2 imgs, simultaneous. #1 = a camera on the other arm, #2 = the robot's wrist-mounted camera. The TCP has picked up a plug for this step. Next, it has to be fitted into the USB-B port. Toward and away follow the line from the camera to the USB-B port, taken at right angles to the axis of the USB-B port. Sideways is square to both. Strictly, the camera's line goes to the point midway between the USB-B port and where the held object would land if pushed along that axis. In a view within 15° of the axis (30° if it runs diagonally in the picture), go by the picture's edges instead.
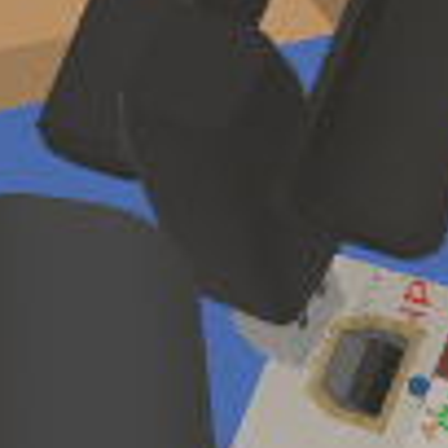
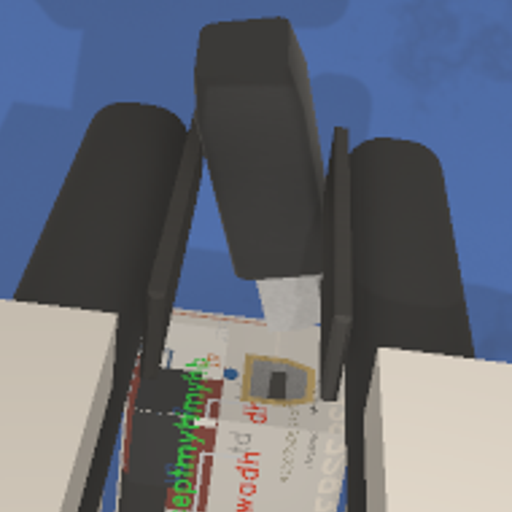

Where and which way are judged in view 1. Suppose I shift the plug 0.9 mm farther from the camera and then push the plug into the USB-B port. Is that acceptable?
No. That move goes the wrong way. Swing the plug's rear end 18° down in the image and 12° farther from the camera, pivoting on its tip. Move the plug 0.9 mm closer to the camera. Then push it straight in.
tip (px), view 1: (288, 321)
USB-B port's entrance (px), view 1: (362, 368)
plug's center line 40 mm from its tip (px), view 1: (203, 87)
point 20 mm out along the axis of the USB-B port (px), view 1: (251, 299)
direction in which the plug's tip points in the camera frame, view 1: [0.24, 0.47, 0.85]
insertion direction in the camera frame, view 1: [0.57, 0.32, 0.76]
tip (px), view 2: (297, 308)
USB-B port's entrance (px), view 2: (278, 381)
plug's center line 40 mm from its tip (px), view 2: (247, 69)
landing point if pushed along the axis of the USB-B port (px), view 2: (285, 383)
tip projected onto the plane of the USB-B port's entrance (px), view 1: (355, 364)
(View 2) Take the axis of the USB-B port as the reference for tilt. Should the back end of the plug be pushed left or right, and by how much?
Right, 14°
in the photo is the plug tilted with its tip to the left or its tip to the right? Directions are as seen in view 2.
right
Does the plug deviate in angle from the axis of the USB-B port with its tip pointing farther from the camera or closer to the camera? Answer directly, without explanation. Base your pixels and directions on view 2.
farther
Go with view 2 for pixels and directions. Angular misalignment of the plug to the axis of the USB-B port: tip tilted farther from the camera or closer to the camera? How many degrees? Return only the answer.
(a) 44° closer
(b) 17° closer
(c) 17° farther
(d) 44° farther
c
